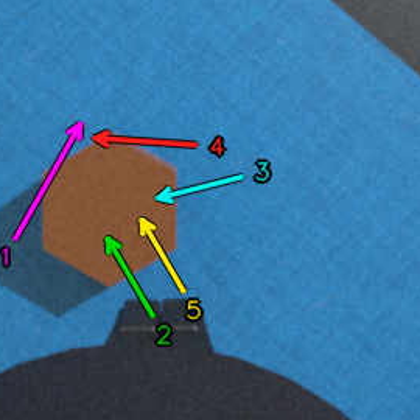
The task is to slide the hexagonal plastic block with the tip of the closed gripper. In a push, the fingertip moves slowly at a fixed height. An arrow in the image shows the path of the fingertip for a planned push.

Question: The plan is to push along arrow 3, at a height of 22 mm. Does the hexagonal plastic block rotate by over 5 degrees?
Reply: No.
